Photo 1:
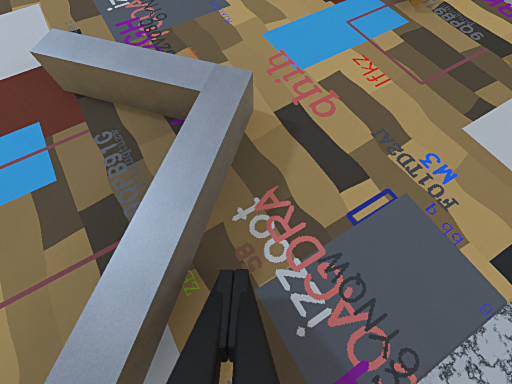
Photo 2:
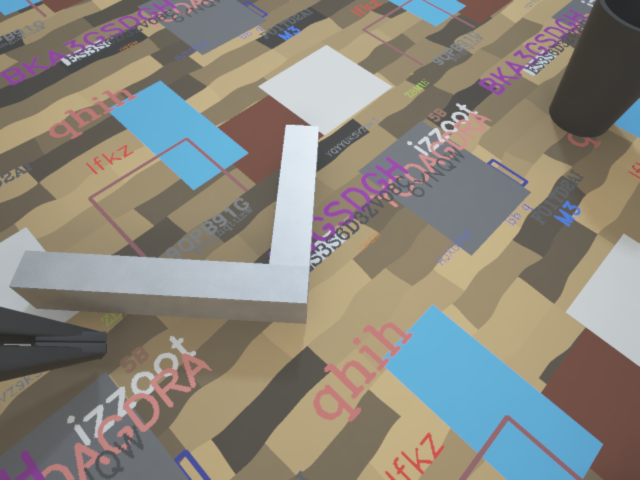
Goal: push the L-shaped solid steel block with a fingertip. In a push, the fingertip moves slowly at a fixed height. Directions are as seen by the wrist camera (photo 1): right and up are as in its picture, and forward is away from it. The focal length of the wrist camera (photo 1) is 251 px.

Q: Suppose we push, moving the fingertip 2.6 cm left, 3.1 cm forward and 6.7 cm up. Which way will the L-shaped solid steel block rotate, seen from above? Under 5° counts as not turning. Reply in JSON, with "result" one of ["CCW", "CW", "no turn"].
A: {"result": "no turn"}
